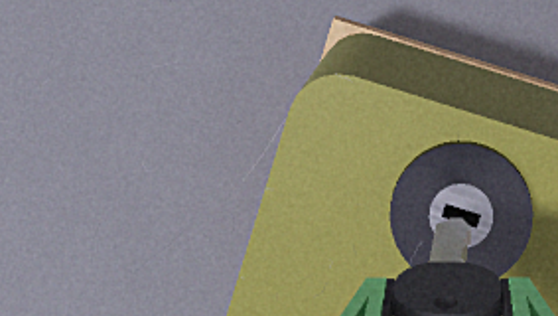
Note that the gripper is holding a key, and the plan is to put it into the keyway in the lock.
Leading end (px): [456, 225]
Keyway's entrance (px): [461, 215]
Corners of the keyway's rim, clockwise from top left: [445, 203], [481, 214], [477, 228], [441, 217]
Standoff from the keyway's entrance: 1.2 cm
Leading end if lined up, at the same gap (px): [461, 241]
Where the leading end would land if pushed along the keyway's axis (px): [456, 201]
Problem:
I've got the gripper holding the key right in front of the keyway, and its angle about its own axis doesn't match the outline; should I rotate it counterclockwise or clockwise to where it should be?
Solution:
Rotate it 17° clockwise.
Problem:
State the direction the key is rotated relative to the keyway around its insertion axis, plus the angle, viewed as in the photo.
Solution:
counterclockwise, 17°
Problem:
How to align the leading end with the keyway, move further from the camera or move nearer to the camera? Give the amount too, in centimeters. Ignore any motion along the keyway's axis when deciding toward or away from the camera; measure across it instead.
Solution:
Further, 0.3 cm
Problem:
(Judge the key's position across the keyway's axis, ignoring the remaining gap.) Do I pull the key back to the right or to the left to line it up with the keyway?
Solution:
right
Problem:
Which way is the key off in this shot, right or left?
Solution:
It's off to the left.
